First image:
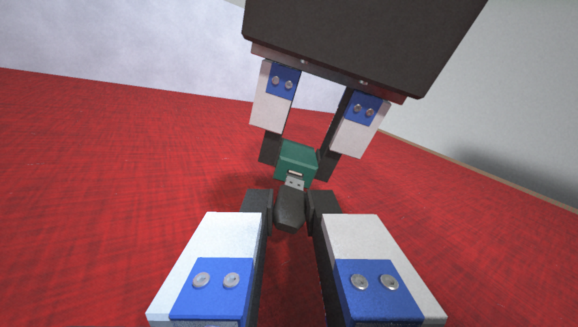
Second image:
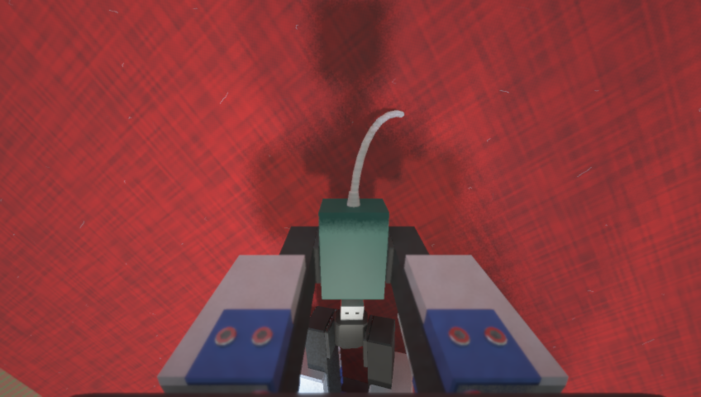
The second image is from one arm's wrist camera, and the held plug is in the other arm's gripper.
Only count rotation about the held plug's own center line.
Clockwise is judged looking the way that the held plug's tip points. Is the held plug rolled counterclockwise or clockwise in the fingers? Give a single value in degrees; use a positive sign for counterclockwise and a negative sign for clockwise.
-17
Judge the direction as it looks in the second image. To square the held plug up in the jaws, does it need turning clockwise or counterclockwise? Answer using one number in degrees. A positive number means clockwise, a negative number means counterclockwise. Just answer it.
17
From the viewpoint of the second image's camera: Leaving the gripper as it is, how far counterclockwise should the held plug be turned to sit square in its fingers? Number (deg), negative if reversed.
-17
